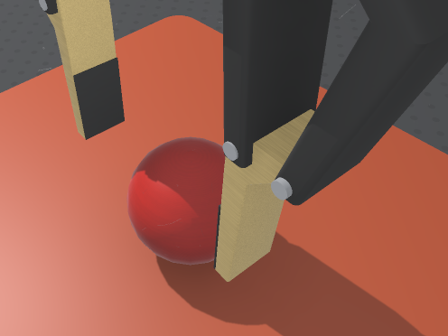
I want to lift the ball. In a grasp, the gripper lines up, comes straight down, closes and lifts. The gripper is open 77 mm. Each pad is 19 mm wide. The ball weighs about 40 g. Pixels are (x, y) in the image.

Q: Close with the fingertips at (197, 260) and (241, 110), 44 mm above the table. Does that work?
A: No
